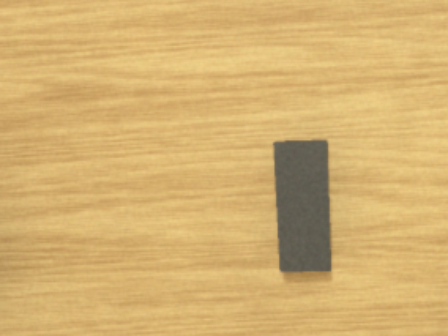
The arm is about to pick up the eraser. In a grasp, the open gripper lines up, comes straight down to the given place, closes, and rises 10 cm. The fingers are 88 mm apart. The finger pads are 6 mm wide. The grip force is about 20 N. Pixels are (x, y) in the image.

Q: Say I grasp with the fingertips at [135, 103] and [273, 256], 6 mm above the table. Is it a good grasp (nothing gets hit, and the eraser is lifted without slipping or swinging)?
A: No
